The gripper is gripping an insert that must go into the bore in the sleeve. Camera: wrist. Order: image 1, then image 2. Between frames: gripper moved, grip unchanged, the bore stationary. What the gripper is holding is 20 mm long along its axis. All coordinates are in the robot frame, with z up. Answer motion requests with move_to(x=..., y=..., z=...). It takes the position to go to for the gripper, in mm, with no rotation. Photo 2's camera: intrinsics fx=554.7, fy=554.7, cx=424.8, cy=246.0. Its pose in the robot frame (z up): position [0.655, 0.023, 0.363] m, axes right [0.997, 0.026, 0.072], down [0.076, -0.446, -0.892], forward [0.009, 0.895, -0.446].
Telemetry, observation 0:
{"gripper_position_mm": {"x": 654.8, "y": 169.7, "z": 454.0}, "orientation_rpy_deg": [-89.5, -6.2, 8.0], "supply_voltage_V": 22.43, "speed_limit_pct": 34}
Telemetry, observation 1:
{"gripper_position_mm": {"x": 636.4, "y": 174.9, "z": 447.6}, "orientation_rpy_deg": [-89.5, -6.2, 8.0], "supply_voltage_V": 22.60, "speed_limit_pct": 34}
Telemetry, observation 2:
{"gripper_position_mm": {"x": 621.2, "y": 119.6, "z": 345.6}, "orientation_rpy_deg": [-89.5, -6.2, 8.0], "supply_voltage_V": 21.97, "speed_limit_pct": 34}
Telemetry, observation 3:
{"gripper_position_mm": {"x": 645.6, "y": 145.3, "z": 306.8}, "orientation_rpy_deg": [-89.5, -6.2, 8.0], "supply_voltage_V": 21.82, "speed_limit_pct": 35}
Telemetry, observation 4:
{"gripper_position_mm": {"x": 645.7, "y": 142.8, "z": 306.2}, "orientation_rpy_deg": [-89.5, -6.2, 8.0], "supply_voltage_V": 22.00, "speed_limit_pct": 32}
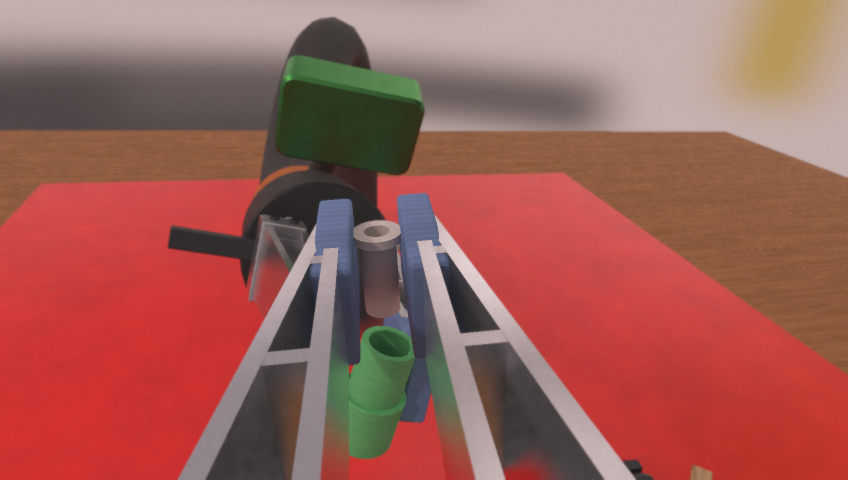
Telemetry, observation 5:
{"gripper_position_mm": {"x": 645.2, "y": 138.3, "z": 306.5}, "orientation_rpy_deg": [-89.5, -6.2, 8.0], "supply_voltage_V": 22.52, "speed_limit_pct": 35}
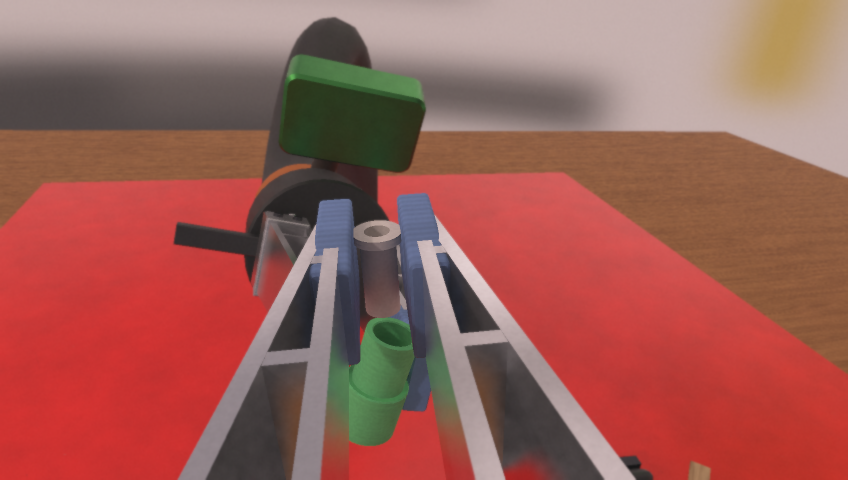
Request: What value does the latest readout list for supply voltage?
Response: 22.52 V

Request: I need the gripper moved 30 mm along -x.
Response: move_to(x=615.2, y=138.3, z=306.5)
